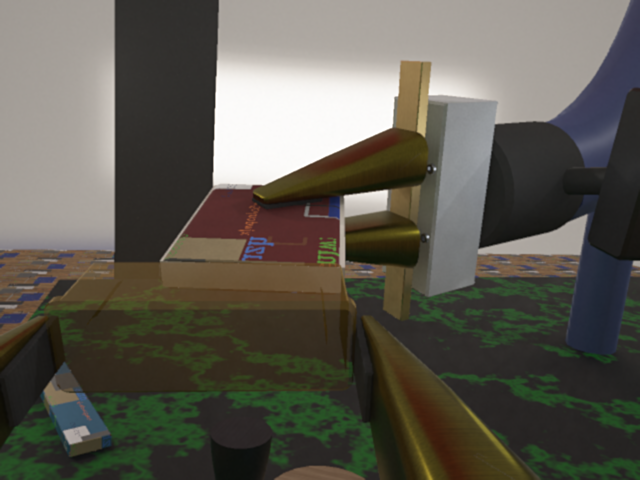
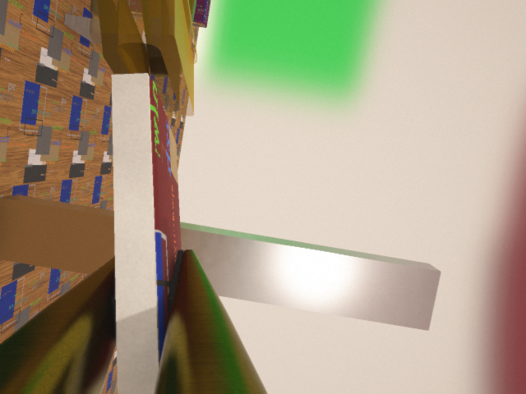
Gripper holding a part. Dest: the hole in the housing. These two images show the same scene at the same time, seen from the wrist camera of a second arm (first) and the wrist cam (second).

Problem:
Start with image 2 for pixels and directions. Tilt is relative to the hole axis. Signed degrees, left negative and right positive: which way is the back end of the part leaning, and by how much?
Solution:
+3°
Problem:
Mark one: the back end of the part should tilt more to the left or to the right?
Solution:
left
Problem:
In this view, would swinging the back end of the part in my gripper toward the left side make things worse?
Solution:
No
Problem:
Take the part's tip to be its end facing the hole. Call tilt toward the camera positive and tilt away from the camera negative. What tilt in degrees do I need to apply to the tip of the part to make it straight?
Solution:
+5°
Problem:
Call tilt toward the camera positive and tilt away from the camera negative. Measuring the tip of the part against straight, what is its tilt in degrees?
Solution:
-5°
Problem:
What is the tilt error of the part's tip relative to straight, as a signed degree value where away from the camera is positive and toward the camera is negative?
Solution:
+5°
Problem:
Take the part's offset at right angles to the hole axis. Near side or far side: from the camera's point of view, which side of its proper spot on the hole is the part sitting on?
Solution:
Near side
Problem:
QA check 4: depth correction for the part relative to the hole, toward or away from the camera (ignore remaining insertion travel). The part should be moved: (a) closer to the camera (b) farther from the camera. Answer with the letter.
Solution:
b
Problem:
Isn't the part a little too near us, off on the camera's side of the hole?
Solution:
Yes
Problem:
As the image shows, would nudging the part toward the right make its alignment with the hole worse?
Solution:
No
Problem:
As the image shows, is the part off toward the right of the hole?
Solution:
No
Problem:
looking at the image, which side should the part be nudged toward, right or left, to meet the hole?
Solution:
right
